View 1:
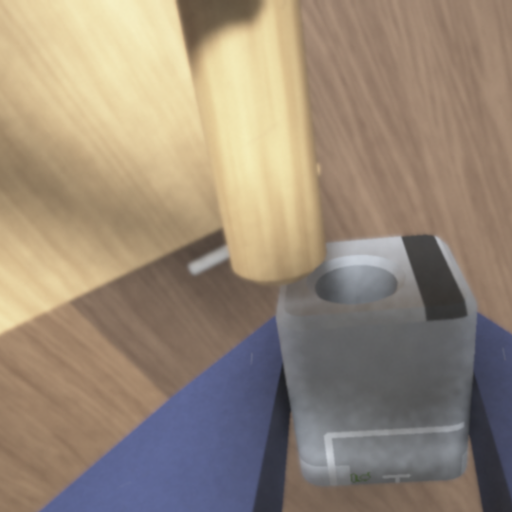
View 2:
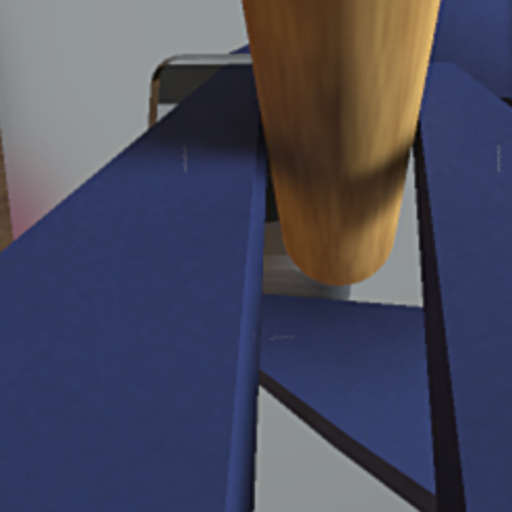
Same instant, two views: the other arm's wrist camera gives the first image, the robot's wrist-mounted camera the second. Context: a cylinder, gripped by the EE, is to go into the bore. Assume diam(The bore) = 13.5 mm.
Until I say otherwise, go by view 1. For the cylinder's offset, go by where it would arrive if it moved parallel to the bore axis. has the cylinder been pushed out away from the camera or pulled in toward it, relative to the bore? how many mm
pulled in toward the camera, 9.3 mm

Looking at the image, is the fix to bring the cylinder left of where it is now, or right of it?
The fix is to bring it right.
